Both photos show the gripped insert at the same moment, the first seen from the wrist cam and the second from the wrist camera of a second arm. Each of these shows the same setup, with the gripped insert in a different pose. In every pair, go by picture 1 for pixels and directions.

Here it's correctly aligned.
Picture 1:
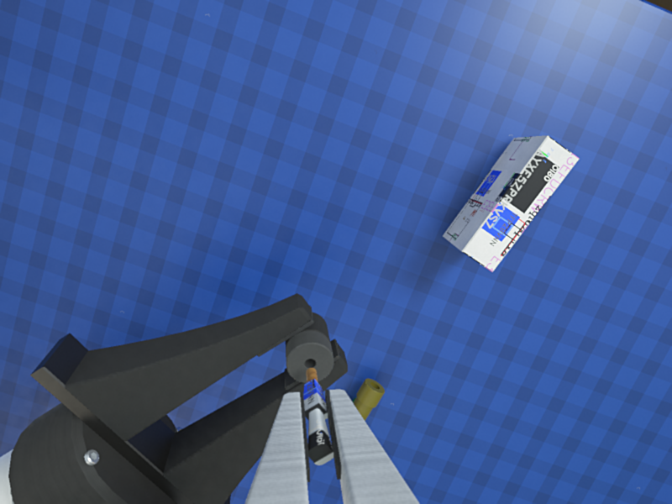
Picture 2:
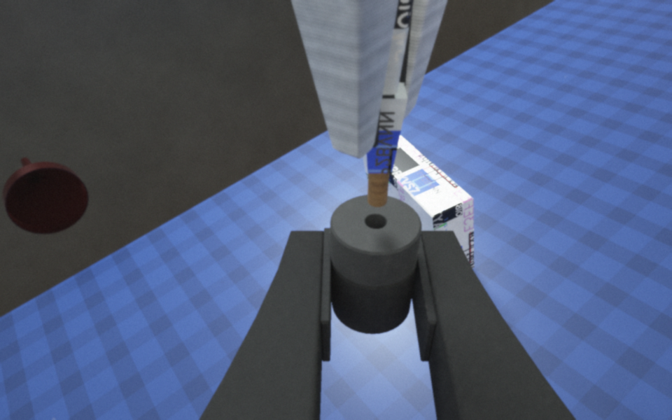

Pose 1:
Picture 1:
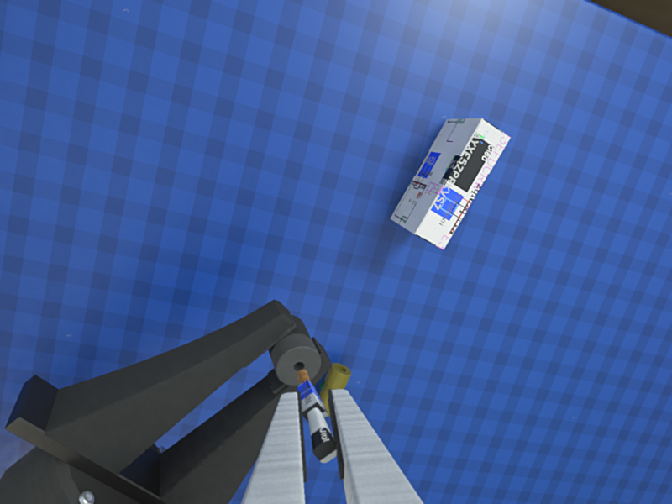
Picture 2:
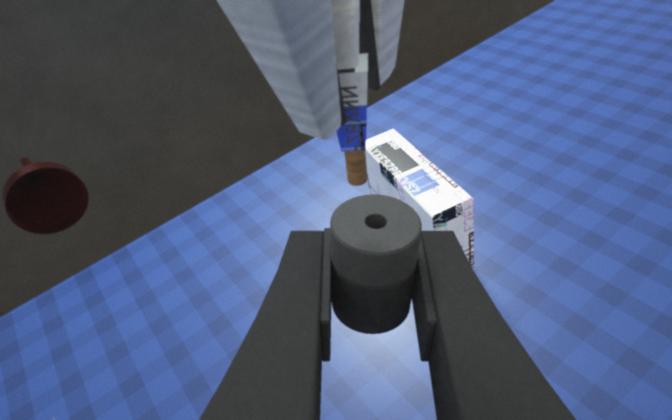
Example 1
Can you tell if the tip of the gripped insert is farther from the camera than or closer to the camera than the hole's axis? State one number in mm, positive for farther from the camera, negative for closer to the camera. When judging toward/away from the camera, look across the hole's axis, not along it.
-3.7
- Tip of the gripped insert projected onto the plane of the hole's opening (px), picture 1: [296, 359]

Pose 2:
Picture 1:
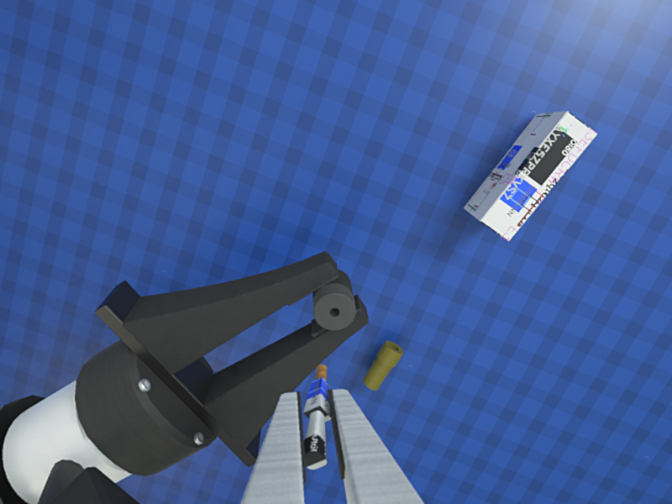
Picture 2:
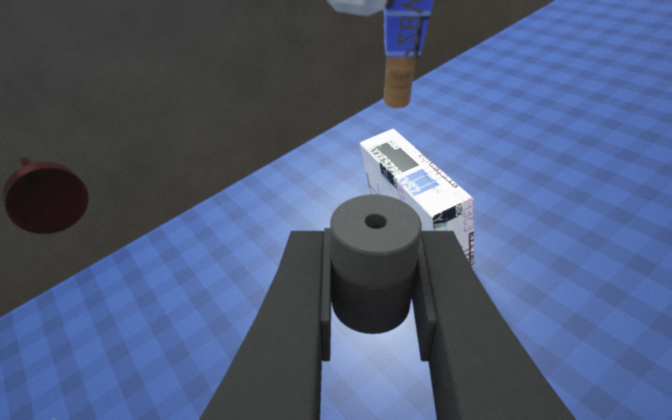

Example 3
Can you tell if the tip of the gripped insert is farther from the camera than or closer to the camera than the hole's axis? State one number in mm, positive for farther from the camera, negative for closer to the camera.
+4.6

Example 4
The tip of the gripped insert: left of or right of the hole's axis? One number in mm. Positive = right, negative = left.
-6.3
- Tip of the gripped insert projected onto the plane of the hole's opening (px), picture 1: [319, 323]
